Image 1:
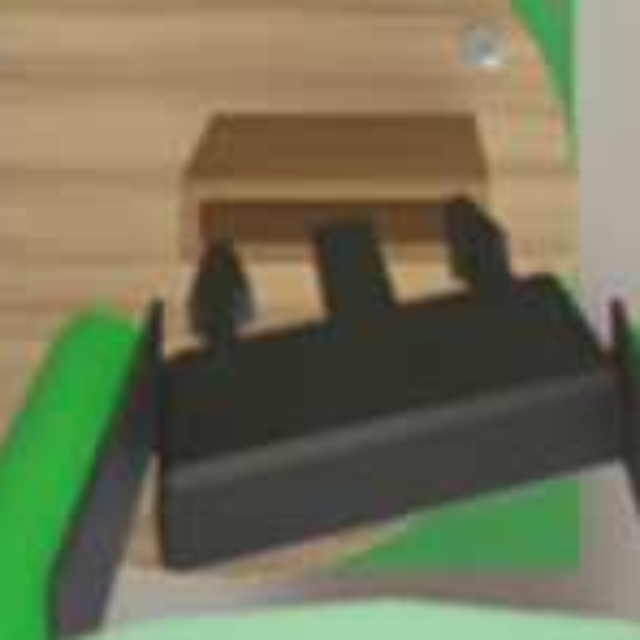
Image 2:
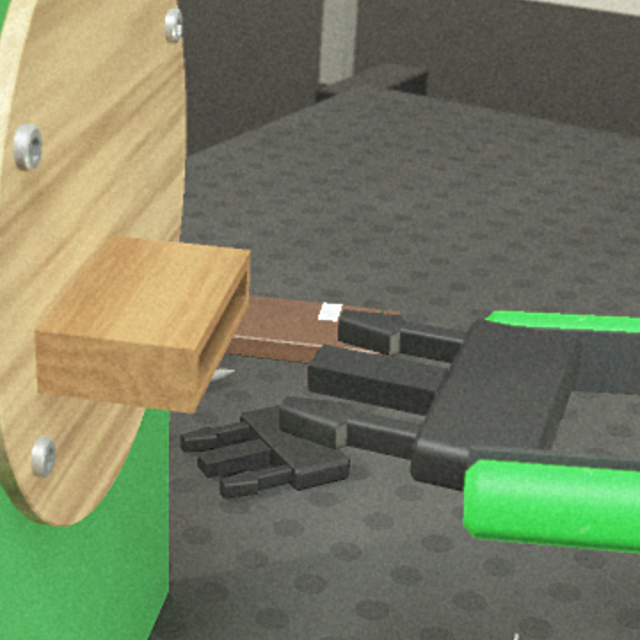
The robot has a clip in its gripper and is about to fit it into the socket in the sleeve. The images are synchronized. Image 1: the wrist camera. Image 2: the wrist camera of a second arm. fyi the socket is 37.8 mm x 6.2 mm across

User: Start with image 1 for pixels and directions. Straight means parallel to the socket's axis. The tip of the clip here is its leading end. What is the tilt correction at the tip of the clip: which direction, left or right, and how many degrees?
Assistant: Right, 10°
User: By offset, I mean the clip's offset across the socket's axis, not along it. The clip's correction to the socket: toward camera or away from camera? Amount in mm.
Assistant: Away from camera, 5.1 mm.
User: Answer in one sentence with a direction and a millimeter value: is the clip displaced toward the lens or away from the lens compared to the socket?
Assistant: It is displaced 5.1 mm toward the lens.
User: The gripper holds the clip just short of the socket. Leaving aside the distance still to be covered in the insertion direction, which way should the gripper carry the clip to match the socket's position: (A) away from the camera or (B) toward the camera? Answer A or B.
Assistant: A
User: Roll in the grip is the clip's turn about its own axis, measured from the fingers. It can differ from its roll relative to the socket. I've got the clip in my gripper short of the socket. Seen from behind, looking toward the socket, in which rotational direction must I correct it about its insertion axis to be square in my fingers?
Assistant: Clockwise
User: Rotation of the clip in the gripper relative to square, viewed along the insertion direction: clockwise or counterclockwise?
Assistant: Counterclockwise
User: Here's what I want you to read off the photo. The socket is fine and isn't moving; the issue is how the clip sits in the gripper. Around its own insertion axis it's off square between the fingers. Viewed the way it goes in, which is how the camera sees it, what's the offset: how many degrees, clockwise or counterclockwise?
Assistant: 6 degrees counterclockwise
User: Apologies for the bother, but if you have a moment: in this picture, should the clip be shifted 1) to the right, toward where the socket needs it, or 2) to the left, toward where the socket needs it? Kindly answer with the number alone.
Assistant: 2
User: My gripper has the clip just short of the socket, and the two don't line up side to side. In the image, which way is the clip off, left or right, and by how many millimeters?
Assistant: Right, 1.0 mm
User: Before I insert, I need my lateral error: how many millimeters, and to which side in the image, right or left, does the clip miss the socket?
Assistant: 1.0 mm, right
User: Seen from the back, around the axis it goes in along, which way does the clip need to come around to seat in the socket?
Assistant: Clockwise
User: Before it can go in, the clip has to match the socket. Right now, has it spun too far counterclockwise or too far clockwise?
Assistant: counterclockwise
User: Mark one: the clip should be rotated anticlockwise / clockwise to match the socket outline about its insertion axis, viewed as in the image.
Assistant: clockwise
